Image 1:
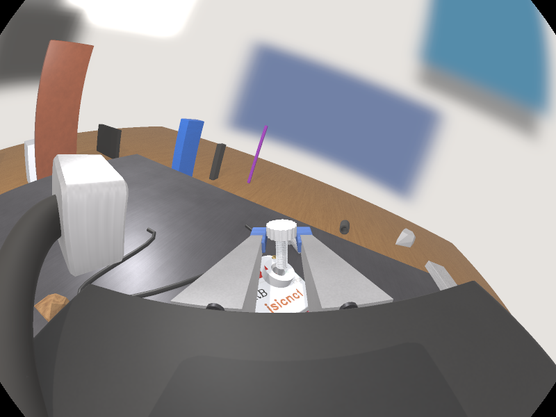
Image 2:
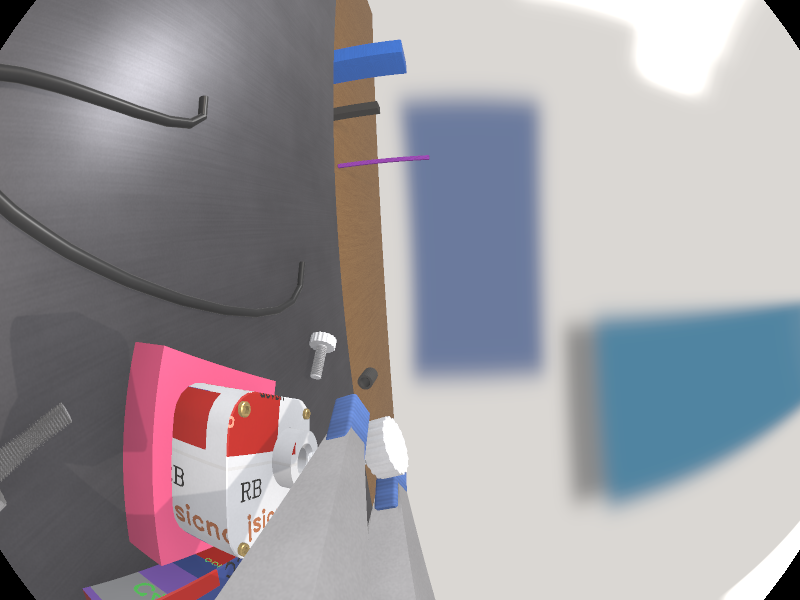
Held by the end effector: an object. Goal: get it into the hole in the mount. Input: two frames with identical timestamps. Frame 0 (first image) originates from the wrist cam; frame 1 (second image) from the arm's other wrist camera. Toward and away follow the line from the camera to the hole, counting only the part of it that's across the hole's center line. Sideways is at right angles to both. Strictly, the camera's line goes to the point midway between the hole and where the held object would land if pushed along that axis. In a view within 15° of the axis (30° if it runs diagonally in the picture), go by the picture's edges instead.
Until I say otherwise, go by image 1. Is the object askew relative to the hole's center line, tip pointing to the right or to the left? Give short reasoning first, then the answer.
Tip at (281, 266)
30 mm back along its center line: (281, 225)
If it were straight, that would be at (297, 230)
The difference has a component of 16.9 px to the left
At about 1.61 px/mm, that's 16.9 / 1.61 = 10.5 mm
Its rear end leans asin(10.5 / 30) = 20° that way, so its tip points to the right
Answer: Right
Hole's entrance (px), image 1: (279, 269)
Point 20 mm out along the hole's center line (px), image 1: (289, 247)
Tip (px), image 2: (313, 462)
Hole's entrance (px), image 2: (305, 460)
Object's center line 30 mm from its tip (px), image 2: (393, 445)
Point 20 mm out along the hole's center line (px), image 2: (361, 468)
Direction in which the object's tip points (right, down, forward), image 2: [-0.92, 0.37, 0.16]
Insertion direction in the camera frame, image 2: [-0.99, 0.02, 0.13]
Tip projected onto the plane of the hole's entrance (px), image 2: (306, 461)
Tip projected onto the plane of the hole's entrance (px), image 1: (280, 269)
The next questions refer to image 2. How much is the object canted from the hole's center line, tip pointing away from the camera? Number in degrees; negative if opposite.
+13
